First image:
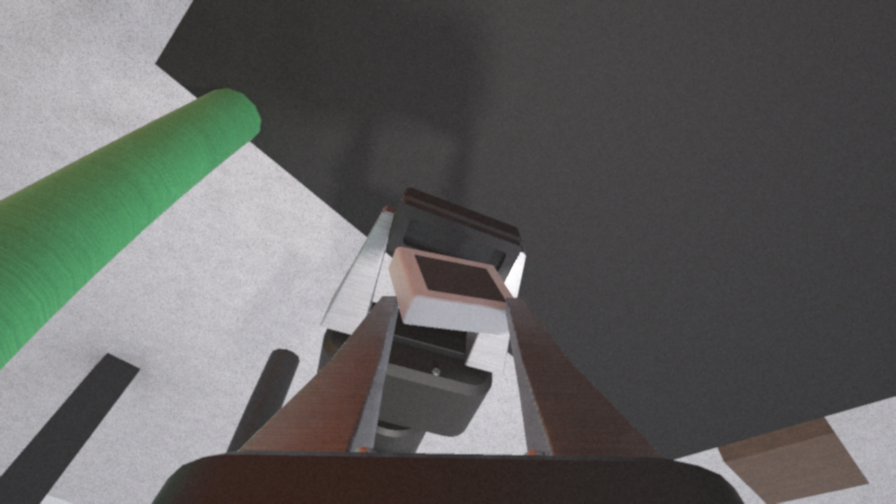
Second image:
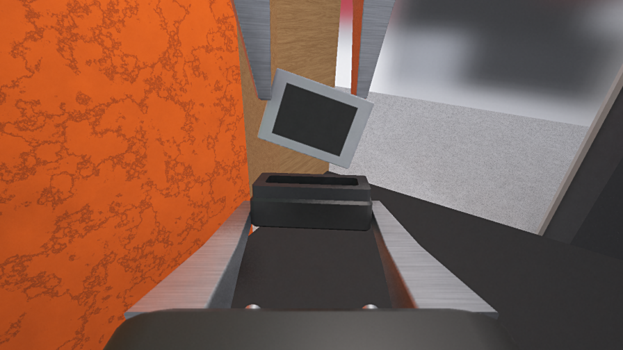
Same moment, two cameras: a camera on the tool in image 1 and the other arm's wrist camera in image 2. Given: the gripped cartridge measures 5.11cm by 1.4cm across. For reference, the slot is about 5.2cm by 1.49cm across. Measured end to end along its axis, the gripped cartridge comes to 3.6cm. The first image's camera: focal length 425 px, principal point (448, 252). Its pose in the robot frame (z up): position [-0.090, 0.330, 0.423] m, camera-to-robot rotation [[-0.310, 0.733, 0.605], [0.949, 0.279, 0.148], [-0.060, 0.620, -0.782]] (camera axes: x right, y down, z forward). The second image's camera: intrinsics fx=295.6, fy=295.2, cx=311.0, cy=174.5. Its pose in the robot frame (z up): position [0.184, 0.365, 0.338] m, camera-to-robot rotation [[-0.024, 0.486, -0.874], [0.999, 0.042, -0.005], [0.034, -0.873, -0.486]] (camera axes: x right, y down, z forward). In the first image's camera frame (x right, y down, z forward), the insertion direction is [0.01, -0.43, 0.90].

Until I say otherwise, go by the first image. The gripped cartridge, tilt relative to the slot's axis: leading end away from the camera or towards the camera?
Towards
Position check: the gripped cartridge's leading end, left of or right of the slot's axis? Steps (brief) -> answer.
Leading end at (443, 268), slot at (454, 248)
Gap along the axis ≈ 17.7 mm
Pushed straight in, it lands at (443, 251)
Its miss has a component of 10.8 px left
Scale that way ≈ 1.97 px/mm
Offset = 10.8 / 1.97 = 5.5 mm
Answer: Left
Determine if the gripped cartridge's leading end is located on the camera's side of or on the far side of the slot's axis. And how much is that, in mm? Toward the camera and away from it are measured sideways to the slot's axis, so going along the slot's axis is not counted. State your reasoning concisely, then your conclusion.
The first image: leading end at (443, 268), slot at (454, 248)
The second image: leading end at (303, 150), slot at (312, 180)
Let g be the gap along the axis, d the offset away from the first image's camera, and s the offset to the right in the first image
s ≈ -5.5 mm
In the first image it looks 9.3 mm out along the axis: 0.43 g + 0.9 d + 0.03 s = 9.3
In the second image it looks 15.8 mm out along the axis: 0.96 g - 0.28 d + 0.08 s = 15.8
Solving: g = 17.5 mm, d = 2.1 mm
Answer: 2.1 mm to the far side
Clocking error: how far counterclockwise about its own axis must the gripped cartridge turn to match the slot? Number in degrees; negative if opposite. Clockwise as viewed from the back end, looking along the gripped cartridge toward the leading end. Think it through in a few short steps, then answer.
Across its leading end, its midline runs from (392, 258) to (488, 276)
Matched to the slot, that would run from (392, 258) to (488, 276)
So it's rolled about 0°
Answer: 0
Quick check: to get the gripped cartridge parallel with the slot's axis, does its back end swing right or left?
Left
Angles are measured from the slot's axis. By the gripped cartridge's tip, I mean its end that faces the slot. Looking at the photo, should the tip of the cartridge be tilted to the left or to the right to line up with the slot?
To the right.
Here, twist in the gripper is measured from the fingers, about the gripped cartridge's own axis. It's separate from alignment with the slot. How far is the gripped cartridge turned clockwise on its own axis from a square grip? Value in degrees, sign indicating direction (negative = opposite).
22
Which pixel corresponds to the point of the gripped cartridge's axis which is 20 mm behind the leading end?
(455, 293)
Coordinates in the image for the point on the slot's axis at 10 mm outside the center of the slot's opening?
(454, 257)
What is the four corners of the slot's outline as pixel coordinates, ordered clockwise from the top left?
(411, 217), (507, 253), (495, 277), (401, 243)
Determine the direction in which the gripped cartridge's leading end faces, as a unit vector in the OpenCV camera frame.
[-0.27, -0.52, 0.81]
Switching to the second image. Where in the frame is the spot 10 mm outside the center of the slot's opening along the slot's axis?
(312, 163)
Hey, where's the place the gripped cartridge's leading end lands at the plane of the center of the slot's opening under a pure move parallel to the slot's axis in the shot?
(303, 182)
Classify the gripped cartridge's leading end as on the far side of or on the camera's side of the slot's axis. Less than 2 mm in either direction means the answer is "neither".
Camera's side
